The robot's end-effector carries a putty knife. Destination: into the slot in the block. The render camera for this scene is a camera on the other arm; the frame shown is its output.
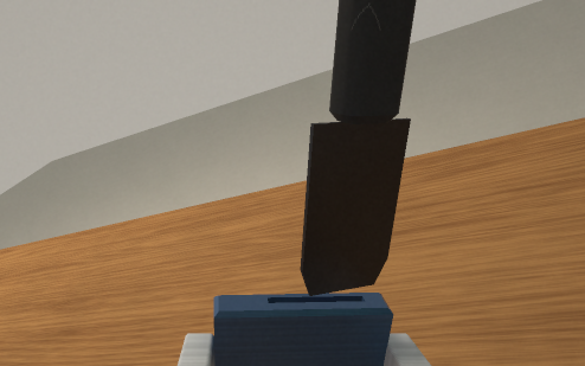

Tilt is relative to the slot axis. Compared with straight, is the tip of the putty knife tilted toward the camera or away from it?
The tip is tilted 2° toward the camera.
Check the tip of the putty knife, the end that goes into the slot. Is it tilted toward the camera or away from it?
Toward the camera
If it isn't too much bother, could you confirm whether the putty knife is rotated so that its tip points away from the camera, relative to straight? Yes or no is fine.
No
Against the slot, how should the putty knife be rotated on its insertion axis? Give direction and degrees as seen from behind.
Clockwise 19°
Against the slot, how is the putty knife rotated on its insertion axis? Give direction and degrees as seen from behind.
Anticlockwise 19°
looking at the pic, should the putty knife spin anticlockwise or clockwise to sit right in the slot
clockwise
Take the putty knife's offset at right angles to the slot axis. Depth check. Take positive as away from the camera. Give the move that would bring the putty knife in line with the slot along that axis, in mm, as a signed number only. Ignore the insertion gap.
+5
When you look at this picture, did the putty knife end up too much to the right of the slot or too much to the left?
right
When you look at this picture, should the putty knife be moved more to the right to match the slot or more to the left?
left
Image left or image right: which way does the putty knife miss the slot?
Image right
